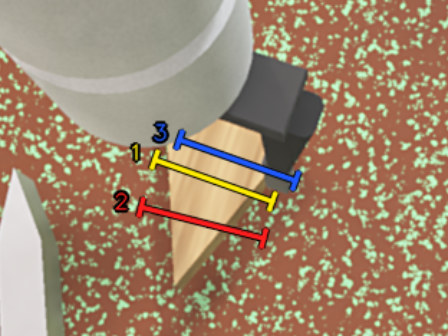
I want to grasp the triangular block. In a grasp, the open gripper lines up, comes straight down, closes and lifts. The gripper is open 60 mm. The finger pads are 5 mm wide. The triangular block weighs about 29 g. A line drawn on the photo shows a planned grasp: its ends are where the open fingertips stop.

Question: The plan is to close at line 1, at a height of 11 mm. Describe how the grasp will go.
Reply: It's held firmly, and lifts cleanly.
